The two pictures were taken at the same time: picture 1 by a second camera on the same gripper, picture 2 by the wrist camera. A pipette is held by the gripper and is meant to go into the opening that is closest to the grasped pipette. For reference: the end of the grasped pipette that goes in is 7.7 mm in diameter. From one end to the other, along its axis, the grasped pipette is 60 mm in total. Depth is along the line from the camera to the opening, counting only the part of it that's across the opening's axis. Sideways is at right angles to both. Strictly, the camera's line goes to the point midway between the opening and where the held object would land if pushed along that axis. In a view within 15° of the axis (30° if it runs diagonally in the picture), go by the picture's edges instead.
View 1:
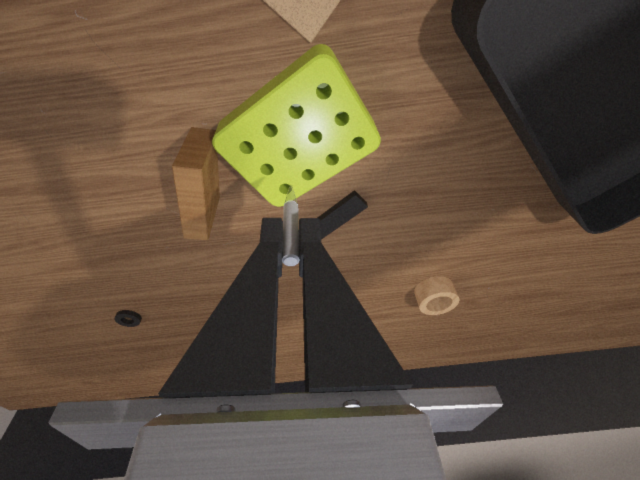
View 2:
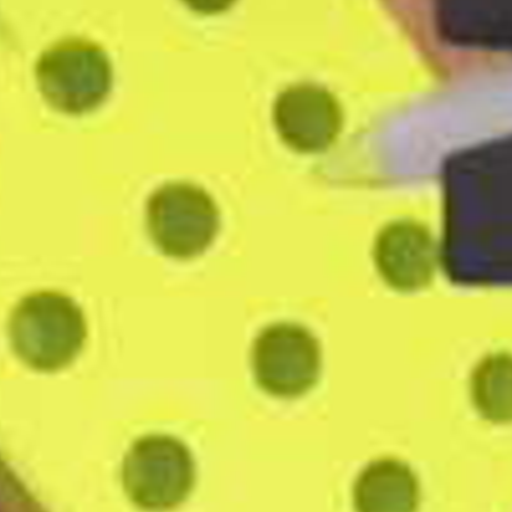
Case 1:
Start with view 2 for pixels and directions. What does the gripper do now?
It's lined up and straight, so push it straight in.
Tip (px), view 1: (290, 185)
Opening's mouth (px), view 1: (290, 153)
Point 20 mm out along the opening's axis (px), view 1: (290, 170)
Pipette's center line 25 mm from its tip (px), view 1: (290, 212)
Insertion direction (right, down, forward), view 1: [-0.06, -0.70, 0.72]
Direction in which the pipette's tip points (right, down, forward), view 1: [-0.06, -0.70, 0.72]
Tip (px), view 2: (313, 177)
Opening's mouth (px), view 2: (181, 219)
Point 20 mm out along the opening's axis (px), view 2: (250, 195)
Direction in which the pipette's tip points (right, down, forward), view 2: [-0.46, 0.00, 0.89]
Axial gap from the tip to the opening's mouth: 36.1 mm
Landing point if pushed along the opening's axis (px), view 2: (178, 224)
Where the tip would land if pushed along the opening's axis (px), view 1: (291, 154)
